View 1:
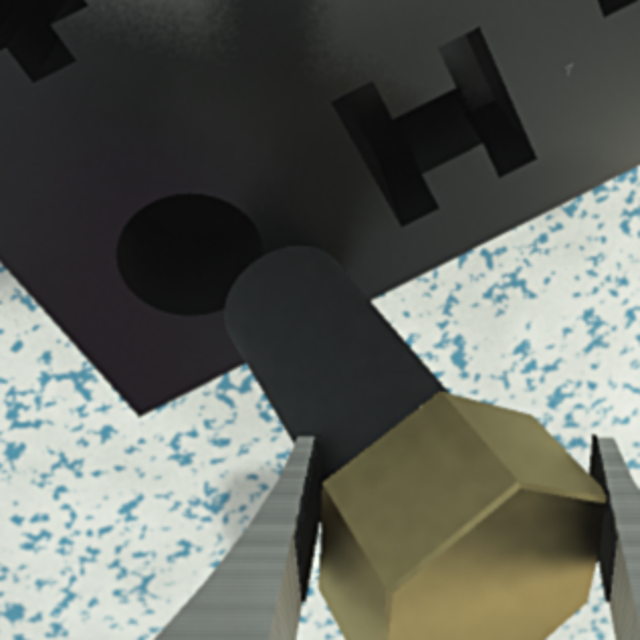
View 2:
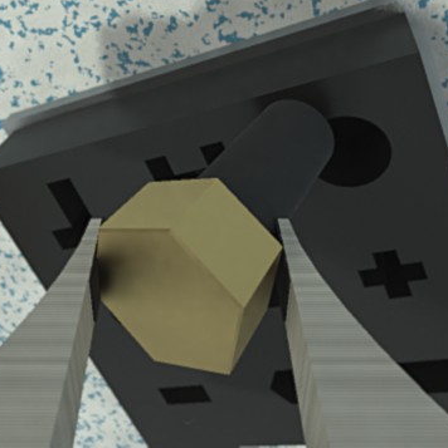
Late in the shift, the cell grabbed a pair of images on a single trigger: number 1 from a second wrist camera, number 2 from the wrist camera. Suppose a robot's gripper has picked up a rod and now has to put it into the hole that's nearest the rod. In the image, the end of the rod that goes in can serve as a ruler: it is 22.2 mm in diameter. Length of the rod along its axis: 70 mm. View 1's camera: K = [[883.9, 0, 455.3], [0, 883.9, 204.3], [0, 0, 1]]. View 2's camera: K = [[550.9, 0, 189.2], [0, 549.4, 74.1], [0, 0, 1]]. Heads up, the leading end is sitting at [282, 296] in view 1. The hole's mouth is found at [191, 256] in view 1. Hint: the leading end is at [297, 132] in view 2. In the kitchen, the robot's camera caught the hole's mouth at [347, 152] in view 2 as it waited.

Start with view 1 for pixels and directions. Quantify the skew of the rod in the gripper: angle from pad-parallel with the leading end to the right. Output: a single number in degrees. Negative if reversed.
-31
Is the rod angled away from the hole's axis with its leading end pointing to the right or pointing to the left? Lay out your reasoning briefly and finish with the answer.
Leading end at [282, 296]
50 mm back along its center line: [418, 484]
If it were straight, that would be at [302, 512]
The difference has a component of 118.3 px to the right
At about 7.67 px/mm, that's 118.3 / 7.67 = 15.4 mm
Its back end leans asin(15.4 / 50) = 18° that way, so its leading end points to the left
Answer: Left
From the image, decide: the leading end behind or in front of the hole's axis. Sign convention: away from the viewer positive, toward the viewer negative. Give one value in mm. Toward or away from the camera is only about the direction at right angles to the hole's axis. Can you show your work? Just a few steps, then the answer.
View 1: leading end at [282, 296], hole at [191, 256]
View 2: leading end at [297, 132], hole at [347, 152]
Let g be the gap along the axis, d the offset away from view 1's camera, and s the offset to the right in view 1
s ≈ 15.4 mm
In view 1 it looks 6.2 mm out along the axis: 0.51 g + 0.86 d - 0.08 s = 6.2
In view 2 it looks -5.8 mm out along the axis: 0.55 g - 0.81 d - 0.22 s = -5.8
Solving: g = 4.5 mm, d = 6.0 mm
Answer: 6.0
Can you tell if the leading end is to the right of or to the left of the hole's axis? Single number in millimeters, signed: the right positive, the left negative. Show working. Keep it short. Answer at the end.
Leading end at [282, 296], hole at [191, 256]
Gap along the axis ≈ 4.5 mm
Pushed straight in, it lands at [281, 283]
Its miss has a component of 89.6 px to the right
Scale that way ≈ 5.83 px/mm
Offset = 89.6 / 5.83 = 15.4 mm
Answer: 15.4
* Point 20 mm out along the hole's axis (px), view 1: [186, 323]
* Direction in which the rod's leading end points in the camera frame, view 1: [-0.51, -0.42, 0.75]
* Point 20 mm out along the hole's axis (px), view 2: [349, 195]
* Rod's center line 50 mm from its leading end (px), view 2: [213, 237]
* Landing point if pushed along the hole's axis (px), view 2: [298, 124]
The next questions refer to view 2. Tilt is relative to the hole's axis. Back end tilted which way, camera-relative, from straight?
Toward the camera.
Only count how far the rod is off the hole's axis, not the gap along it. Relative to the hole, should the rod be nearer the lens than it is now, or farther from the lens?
Farther
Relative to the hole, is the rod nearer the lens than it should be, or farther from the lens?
Nearer
